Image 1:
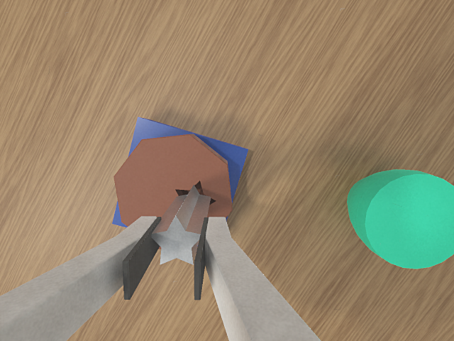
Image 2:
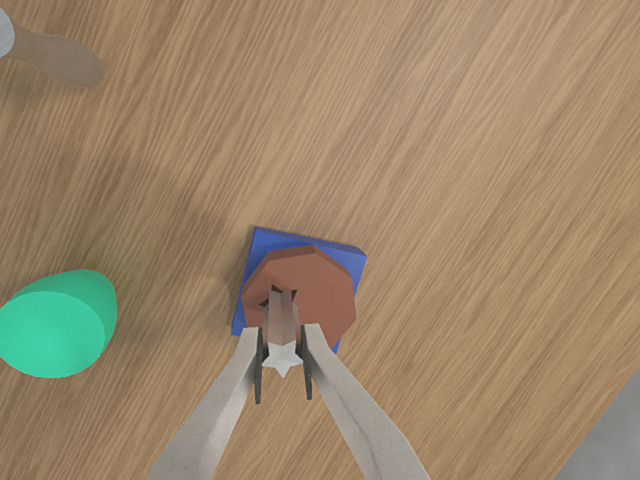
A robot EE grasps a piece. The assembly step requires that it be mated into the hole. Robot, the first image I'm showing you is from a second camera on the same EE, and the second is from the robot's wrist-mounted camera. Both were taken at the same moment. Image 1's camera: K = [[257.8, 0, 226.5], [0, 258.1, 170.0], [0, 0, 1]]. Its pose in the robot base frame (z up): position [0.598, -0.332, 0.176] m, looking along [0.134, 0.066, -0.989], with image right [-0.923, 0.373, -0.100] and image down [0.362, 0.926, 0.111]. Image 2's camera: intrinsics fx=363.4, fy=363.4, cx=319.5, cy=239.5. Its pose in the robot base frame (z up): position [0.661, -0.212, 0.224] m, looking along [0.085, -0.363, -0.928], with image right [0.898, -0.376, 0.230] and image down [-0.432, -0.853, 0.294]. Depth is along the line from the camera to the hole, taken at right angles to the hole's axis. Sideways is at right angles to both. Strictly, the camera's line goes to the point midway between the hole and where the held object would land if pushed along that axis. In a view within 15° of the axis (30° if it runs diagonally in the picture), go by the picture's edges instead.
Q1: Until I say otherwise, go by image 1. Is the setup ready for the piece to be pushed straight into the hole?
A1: Not yet. Turn the piece 16° clockwise, as seen from its rear end. Then push it straight in.
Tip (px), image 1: (193, 202)
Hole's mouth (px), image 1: (193, 201)
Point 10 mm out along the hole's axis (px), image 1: (191, 206)
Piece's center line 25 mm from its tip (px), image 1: (188, 215)
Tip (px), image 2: (280, 302)
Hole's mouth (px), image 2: (280, 302)
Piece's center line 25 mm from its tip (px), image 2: (281, 323)
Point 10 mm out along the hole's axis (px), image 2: (280, 310)
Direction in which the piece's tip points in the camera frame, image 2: [-0.12, -0.27, 0.96]
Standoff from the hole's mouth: 0 mm
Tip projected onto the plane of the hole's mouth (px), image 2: (280, 302)
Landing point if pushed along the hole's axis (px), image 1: (193, 202)
